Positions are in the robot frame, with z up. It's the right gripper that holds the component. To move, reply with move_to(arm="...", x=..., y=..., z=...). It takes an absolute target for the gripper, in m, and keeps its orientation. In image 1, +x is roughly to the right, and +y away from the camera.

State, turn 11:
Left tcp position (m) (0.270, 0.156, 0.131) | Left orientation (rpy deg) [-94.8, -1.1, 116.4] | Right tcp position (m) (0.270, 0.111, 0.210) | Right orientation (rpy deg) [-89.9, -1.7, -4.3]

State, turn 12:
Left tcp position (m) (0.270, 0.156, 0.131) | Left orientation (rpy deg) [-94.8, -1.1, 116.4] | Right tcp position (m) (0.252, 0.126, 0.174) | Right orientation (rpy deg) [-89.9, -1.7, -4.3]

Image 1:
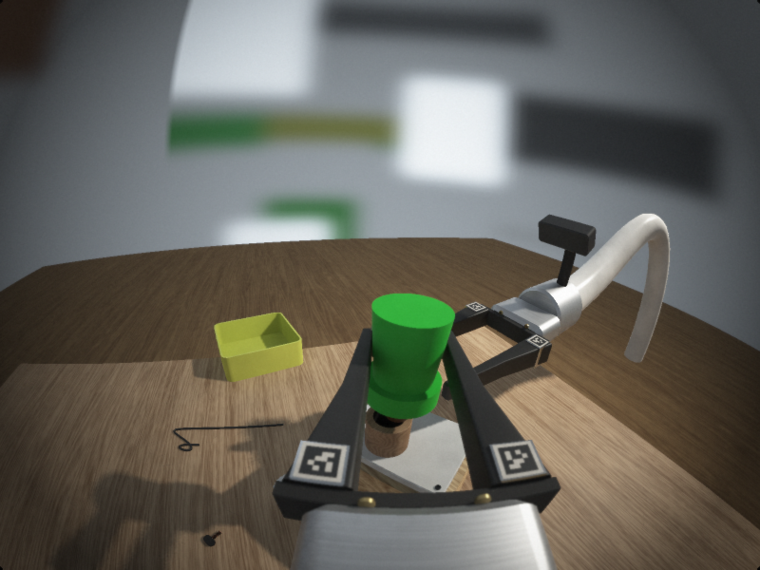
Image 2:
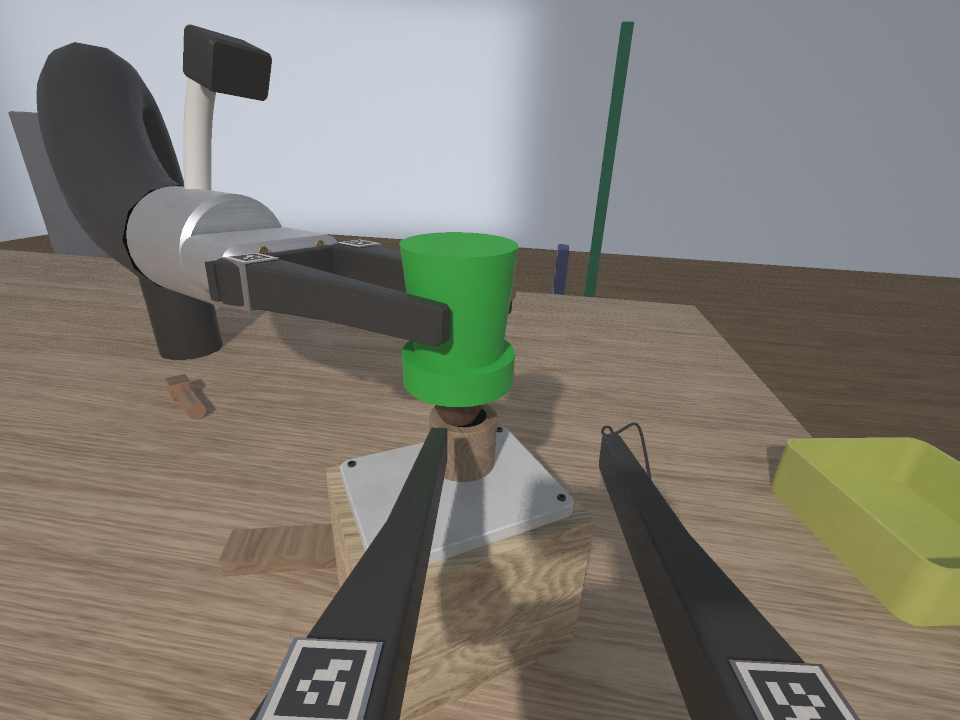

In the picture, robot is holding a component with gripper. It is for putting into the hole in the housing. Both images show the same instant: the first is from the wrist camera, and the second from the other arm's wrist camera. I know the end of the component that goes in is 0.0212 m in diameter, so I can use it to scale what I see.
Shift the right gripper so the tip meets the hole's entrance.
move_to(arm="right", x=0.247, y=0.126, z=0.172)
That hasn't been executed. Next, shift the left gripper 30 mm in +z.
move_to(arm="left", x=0.270, y=0.156, z=0.161)
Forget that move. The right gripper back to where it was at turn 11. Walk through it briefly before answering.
Now at (0.252, 0.126, 0.174)
Move by (0.018, -0.015, 0.036)
x: 0.252 + 0.018 = 0.270
y: 0.126 - 0.015 = 0.111
z: 0.174 + 0.036 = 0.210
=> move_to(arm="right", x=0.270, y=0.111, z=0.210)
